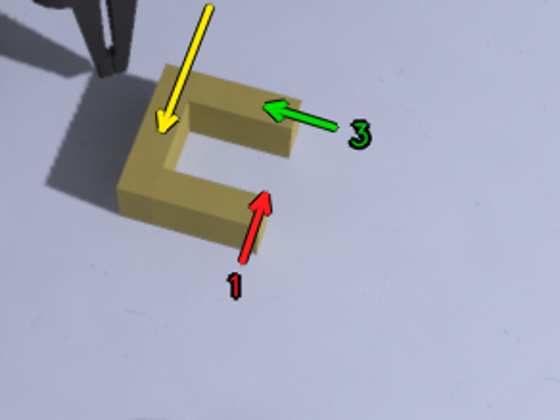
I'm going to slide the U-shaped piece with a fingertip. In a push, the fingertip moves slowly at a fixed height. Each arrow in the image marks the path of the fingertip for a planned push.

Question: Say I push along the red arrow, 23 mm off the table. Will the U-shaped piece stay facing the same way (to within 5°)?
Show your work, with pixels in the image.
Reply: The push goes from (242, 261) to (265, 195).
In the image, it goes mostly up.
The center of mass is at (199, 155). Projected to the push's height, it's at (199, 145).
The push's line passes right of the center of mass.
Pushing up, right of the center of mass, turns it counterclockwise.
Answer: No
